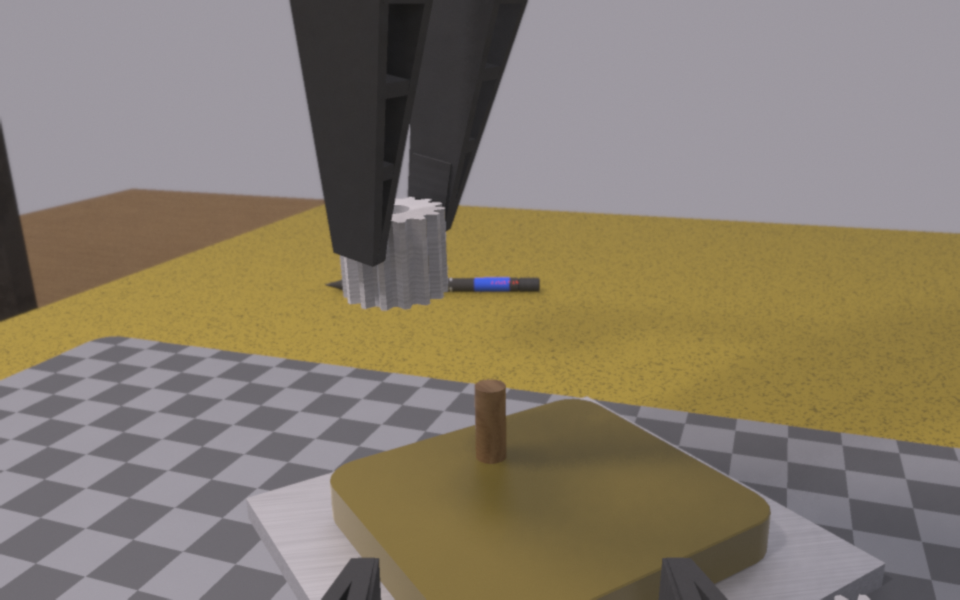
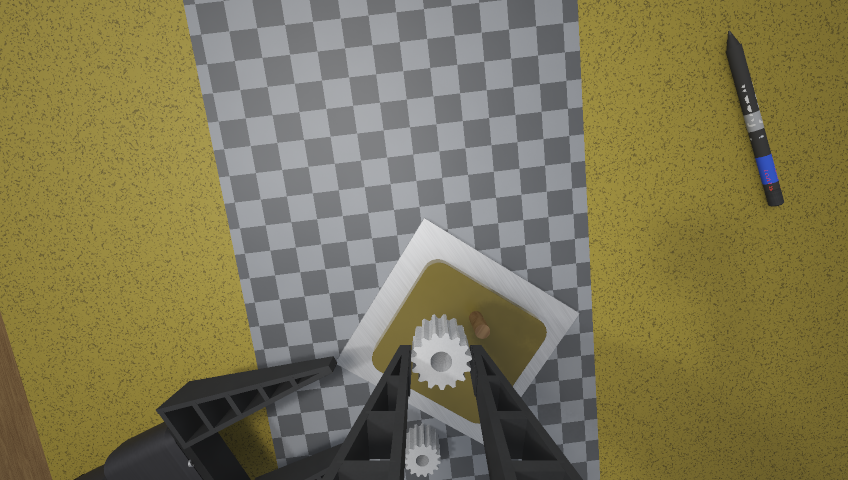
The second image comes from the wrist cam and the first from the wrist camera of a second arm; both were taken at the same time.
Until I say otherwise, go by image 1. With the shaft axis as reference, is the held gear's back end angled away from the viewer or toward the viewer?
Toward
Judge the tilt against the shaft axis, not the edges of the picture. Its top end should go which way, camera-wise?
Away from the camera.
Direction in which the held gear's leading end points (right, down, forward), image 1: [0.03, 0.94, 0.35]
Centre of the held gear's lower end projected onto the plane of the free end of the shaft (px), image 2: [435, 313]
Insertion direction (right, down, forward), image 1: [0.02, 0.95, 0.31]
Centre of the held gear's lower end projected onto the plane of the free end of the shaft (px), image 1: [403, 418]
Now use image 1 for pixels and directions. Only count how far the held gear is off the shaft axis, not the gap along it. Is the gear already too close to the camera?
Yes
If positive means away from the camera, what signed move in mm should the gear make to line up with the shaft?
+21.0 mm
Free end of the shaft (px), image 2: [482, 331]
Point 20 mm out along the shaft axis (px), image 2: [489, 345]
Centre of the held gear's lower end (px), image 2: [439, 339]
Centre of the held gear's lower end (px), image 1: [396, 291]
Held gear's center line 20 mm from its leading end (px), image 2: [441, 358]
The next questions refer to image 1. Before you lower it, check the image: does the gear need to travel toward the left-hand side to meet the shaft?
No
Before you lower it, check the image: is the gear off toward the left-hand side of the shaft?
Yes
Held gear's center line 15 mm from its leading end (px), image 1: [392, 239]
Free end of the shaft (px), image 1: [490, 385]
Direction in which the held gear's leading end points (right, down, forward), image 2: [0.02, -0.15, 0.99]
